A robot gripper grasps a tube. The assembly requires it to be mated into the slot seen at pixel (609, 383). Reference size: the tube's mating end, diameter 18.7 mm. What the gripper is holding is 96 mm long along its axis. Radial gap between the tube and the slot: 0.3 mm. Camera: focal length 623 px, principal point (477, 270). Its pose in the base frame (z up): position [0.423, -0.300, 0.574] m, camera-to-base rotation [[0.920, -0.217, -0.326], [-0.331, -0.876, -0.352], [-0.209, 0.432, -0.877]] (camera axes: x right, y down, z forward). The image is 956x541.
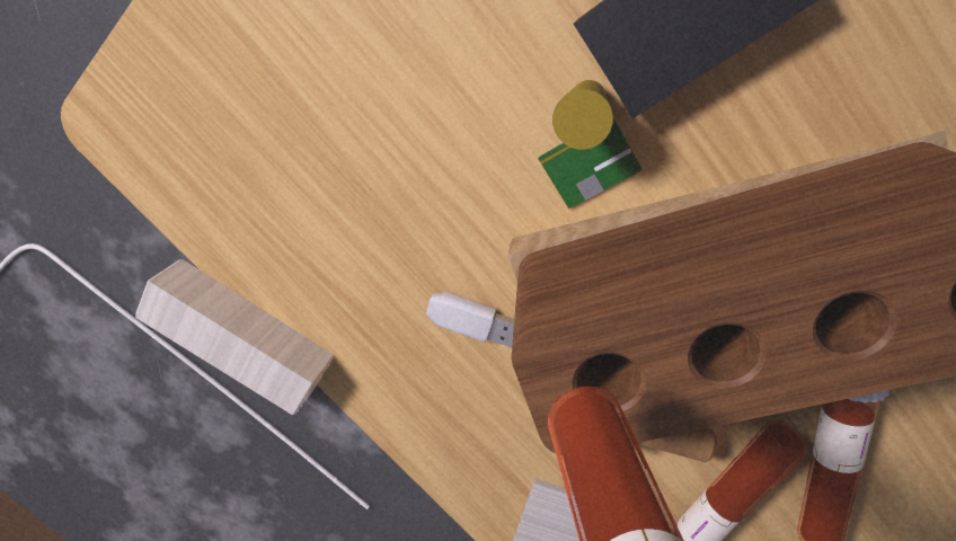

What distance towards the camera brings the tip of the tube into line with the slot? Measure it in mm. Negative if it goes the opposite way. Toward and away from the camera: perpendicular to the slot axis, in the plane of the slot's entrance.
-12.2
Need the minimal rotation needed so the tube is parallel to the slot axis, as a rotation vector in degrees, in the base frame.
[-1, -9, 0]
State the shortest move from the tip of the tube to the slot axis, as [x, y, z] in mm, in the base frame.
[6.0, -13.3, -0.8]
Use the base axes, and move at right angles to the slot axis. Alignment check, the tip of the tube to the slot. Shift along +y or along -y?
-y
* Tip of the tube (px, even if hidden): (584, 416)
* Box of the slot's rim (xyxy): [576, 356, 641, 409]
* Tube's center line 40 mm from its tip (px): (628, 537)
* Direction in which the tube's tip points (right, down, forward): [-0.06, -0.37, 0.93]
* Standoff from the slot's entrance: 30.9 mm
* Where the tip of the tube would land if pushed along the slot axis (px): (577, 352)
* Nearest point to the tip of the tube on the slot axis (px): (620, 451)
